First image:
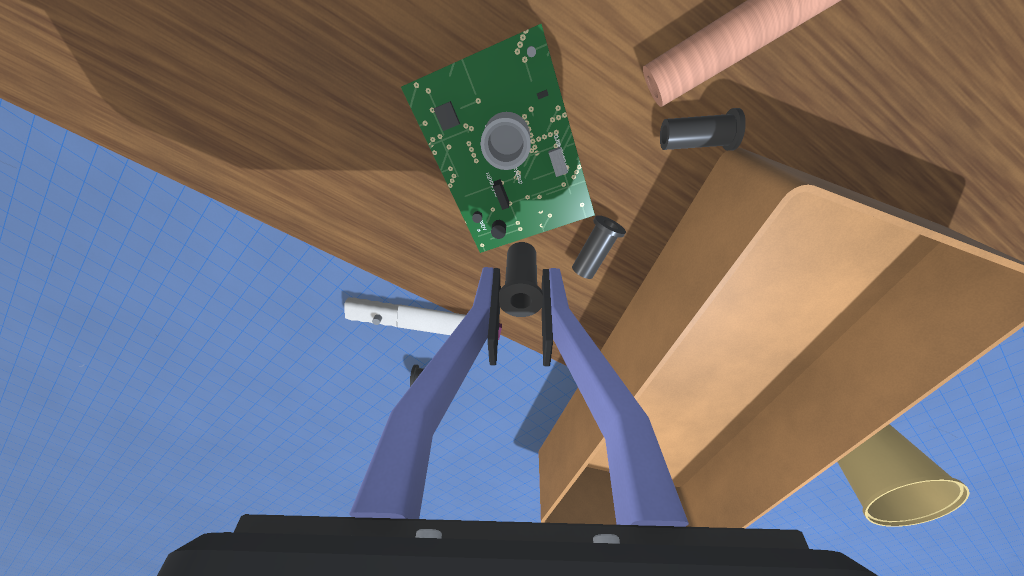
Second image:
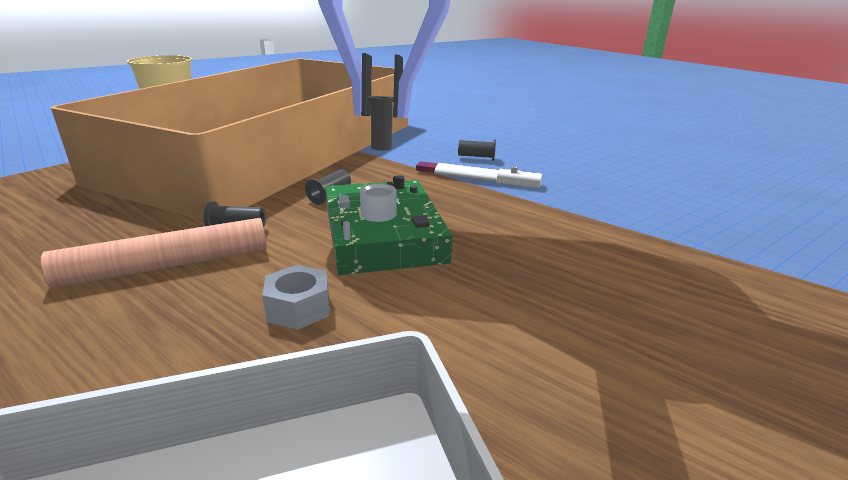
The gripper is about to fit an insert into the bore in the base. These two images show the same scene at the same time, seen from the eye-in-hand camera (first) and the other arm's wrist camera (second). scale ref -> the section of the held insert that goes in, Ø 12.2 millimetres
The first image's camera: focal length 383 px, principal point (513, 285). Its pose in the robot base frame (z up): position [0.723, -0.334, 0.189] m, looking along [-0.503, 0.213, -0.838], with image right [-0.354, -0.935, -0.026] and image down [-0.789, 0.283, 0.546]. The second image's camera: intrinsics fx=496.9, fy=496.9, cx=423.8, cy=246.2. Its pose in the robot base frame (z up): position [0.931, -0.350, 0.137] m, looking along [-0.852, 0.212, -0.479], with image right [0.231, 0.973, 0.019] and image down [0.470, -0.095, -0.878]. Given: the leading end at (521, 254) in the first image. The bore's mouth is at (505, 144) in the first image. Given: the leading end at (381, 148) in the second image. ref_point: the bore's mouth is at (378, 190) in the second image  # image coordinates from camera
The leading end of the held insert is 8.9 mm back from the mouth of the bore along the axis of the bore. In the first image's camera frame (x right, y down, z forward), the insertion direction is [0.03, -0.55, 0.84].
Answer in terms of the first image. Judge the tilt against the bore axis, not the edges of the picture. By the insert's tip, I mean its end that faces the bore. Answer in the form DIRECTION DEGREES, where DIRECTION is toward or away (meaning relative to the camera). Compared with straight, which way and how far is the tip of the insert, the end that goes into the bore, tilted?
toward 8

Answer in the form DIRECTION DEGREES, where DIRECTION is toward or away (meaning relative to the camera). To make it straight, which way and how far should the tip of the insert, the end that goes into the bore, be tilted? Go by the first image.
away 8

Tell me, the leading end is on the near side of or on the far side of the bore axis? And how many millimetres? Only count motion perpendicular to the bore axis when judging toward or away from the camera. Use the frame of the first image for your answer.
far side, 41.1 mm
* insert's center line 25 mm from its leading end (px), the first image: (520, 294)
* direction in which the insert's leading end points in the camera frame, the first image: [0.03, -0.65, 0.76]
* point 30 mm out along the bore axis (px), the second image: (376, 132)
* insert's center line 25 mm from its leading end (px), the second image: (381, 103)
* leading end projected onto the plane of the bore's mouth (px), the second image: (381, 163)
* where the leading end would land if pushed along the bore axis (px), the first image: (521, 244)

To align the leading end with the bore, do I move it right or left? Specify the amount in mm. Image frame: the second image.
left, 2.4 mm

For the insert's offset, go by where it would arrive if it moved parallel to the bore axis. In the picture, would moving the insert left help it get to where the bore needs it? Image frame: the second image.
Yes
